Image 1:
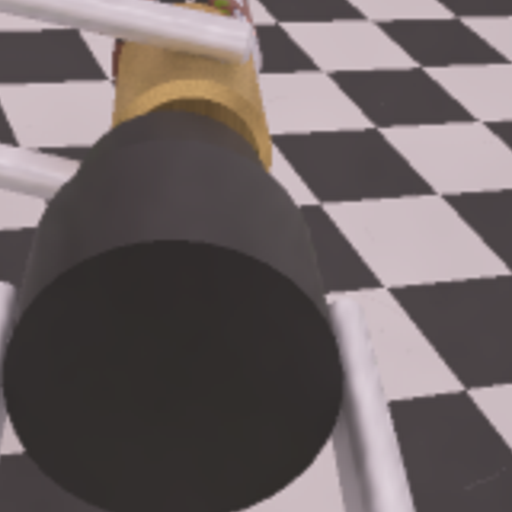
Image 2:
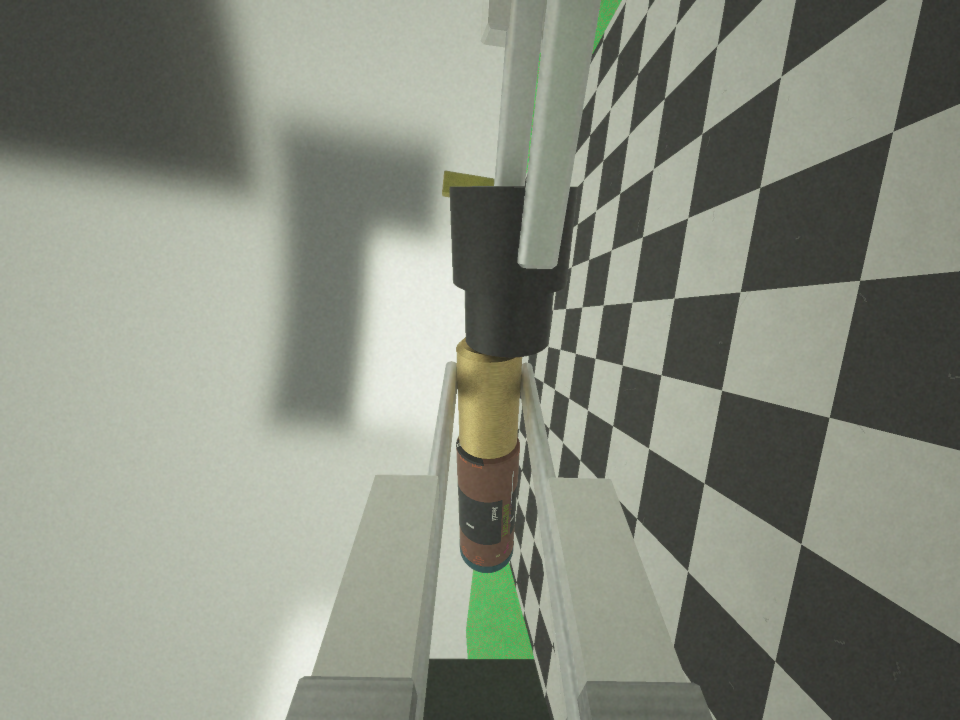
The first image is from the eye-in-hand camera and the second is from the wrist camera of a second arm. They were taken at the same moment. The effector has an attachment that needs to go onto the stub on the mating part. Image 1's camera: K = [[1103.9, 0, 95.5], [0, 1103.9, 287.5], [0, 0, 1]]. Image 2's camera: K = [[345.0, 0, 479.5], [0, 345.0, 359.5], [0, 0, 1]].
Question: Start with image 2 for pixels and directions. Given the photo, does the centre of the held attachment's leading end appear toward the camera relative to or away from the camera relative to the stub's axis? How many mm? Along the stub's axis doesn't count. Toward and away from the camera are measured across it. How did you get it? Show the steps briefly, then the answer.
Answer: Image 2: leading end at (506, 339), stub at (489, 342)
Image 1: leading end at (170, 204), stub at (189, 163)
Let g be the gap along the axis, d the offset away from image 2's camera, and s the offset to the right in image 2
s ≈ 6.3 mm
In image 2 it looks 1.1 mm out along the axis: 0.91 g + 0.41 d - 0.01 s = 1.1
In image 1 it looks -3.1 mm across the axis (right is positive): 0.95 d - 0.3 s = -3.1
Solving: g = 1.9 mm, d = -1.3 mm
Final answer: toward, 1.3 mm
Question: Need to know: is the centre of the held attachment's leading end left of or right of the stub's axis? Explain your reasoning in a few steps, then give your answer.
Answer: Leading end at (506, 339), stub at (489, 342)
Gap along the axis ≈ 1.9 mm
Pushed straight on, it lands at (506, 344)
Its miss has a component of 17.3 px right
Scale that way ≈ 2.74 px/mm
Offset = 17.3 / 2.74 = 6.3 mm
Final answer: right
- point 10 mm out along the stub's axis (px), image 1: (190, 191)
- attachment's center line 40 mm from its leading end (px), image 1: (171, 347)
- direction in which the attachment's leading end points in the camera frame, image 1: [0.06, -0.48, 0.87]
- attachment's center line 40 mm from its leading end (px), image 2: (511, 220)
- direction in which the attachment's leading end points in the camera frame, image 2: [0.00, 0.89, 0.46]
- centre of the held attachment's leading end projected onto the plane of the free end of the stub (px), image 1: (170, 199)
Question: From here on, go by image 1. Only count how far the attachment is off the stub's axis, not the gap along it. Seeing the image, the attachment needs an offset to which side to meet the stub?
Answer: The right
